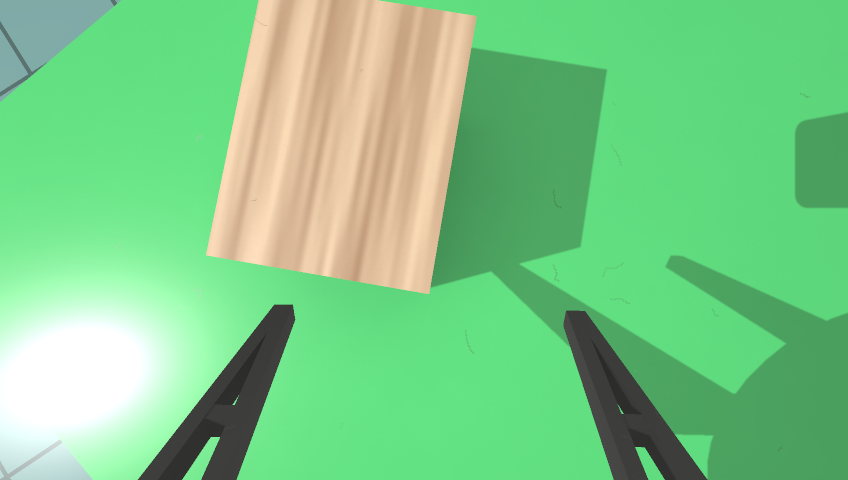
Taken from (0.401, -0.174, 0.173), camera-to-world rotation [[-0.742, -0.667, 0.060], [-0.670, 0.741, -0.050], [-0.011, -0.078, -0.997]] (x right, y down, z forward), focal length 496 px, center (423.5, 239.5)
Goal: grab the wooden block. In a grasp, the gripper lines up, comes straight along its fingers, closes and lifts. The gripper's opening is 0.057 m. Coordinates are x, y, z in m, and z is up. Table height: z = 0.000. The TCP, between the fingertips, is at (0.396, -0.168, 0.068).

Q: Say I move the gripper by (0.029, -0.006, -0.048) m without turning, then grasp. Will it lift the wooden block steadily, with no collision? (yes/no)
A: no

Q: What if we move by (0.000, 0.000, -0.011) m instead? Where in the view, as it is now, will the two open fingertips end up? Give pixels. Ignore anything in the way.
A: (307, 309) and (551, 314)

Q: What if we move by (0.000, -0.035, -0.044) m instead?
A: (413, 214) and (602, 218)

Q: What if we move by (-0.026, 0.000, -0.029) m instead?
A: (395, 371) and (610, 376)
